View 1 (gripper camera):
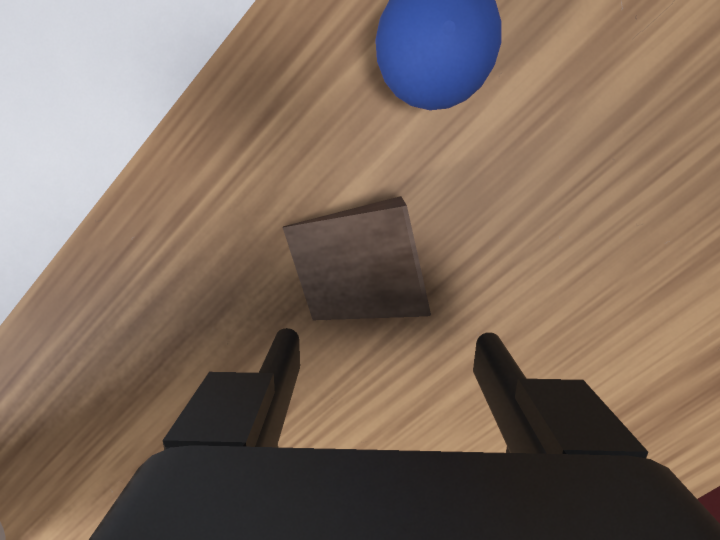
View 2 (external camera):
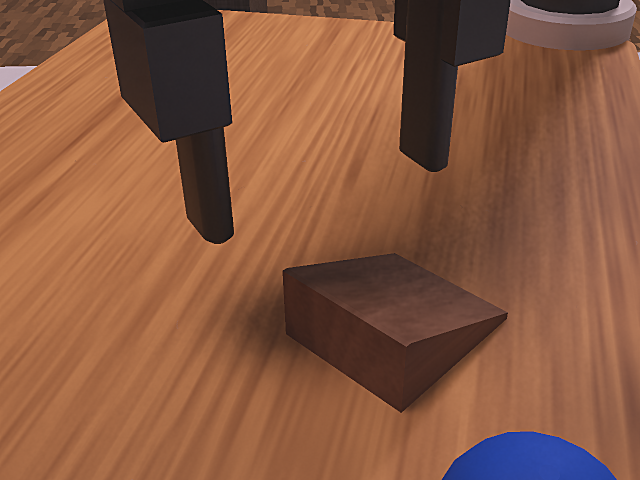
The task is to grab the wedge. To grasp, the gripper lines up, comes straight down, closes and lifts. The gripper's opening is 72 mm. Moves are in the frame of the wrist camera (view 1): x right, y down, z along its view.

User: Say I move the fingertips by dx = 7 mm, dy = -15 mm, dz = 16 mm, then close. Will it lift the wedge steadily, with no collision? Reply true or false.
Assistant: false

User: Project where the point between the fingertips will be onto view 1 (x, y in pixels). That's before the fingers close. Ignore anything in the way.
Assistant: [399, 310]

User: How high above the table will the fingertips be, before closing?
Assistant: 27 mm
